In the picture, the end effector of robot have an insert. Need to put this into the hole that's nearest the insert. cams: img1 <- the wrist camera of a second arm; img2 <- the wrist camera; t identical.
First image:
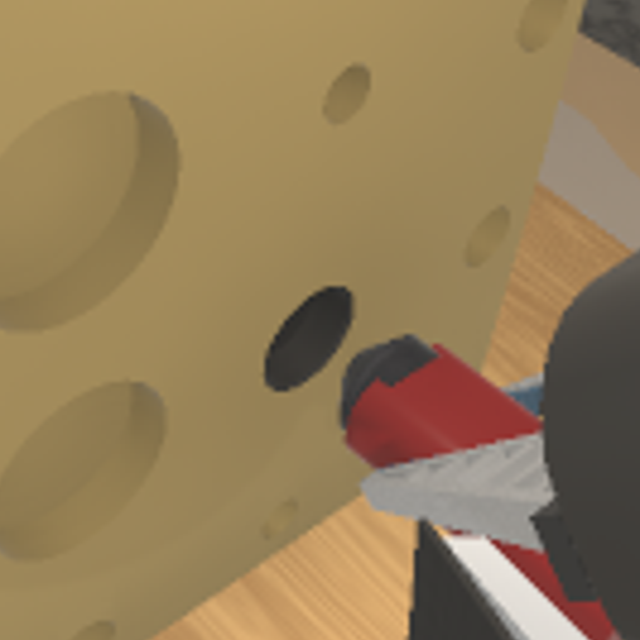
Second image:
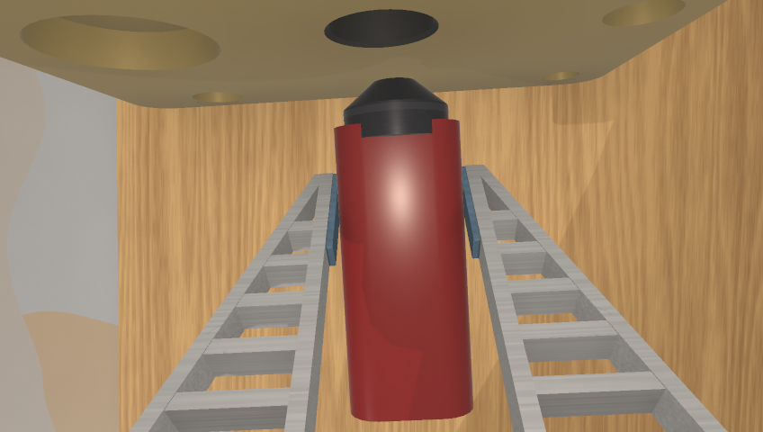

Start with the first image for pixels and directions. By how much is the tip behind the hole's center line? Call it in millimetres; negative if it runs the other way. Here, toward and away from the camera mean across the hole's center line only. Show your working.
The first image: tip at [359, 367], hole at [310, 339]
The second image: tip at [394, 82], hole at [381, 30]
Let g be the gap along the axis, d the offset away from the first image's camera, and s the offset downward in the first image
s ≈ -1.6 mm
In the first image it looks 11.2 mm out along the axis: 0.89 g + 0.47 d = 11.2
In the second image it looks 2.2 mm across the axis (right is positive): 0.67 d - 0.74 s = 2.2
Solving: g = 11.8 mm, d = 1.5 mm
=> 1.5

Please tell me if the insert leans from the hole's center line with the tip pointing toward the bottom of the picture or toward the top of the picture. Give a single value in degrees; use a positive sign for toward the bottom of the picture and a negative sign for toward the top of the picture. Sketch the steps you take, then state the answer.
Tip at [359, 367]
20 mm back along its center line: [433, 425]
If it were straight, that would be at [433, 425]
The difference has a component of 0.3 px toward the bottom of the picture
At about 5.12 px/mm, that's 0.3 / 5.12 = 0.1 mm
Its tail end leans asin(0.1 / 20) = 0° that way
=> 0

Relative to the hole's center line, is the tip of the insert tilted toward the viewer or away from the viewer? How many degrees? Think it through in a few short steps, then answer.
If it were straight, the insert would be seen about 65° from end-on
It's seen about 65° from end-on
Its tail end leans 65 - 65 = 0°
=> 0 degrees
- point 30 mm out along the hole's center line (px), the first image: [418, 424]
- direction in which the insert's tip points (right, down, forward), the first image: [-0.64, -0.63, 0.45]
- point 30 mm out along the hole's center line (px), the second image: [388, 162]
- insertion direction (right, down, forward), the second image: [-0.06, -1.00, -0.04]
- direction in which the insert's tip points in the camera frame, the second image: [-0.06, -1.00, -0.04]
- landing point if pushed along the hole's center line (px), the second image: [391, 30]
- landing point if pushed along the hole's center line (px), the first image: [317, 335]
